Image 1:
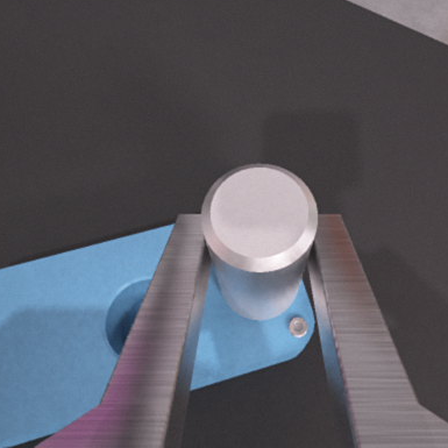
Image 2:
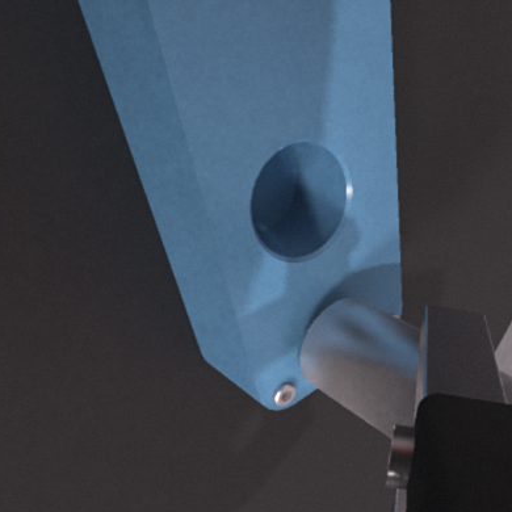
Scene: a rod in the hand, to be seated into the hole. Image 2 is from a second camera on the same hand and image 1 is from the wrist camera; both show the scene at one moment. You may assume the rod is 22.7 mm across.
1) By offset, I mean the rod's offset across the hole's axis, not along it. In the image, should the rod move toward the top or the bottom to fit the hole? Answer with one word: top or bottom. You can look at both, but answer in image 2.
top

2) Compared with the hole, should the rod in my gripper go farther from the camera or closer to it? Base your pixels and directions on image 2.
It should go closer to the camera.

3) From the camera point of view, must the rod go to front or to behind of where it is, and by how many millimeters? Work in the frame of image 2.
To front, 24.9 mm

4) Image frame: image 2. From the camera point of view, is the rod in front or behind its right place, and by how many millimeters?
Behind, 24.9 mm
